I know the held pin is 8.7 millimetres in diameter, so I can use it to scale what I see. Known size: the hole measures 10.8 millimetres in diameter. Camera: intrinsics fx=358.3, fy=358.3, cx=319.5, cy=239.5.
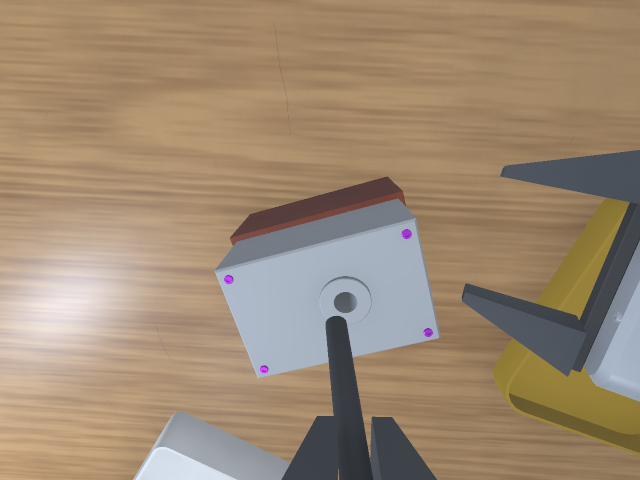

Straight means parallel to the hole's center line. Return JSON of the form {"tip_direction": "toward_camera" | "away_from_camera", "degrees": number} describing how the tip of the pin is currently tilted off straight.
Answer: {"tip_direction": "toward_camera", "degrees": 10}
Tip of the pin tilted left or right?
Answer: Left
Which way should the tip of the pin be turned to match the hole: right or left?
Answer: Right
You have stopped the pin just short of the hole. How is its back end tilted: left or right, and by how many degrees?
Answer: Right, 4°
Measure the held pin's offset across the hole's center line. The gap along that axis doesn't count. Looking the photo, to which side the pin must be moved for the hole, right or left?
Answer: Right
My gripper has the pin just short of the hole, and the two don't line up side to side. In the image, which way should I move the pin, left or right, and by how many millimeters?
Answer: Right, 4.7 mm
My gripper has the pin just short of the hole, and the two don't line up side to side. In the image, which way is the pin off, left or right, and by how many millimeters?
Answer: Left, 4.7 mm
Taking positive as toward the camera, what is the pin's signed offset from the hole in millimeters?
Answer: +1.6 mm
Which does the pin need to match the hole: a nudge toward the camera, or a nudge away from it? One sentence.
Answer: It needs a nudge away from the camera.
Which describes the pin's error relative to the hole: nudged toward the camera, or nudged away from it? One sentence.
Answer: It's nudged toward the camera.
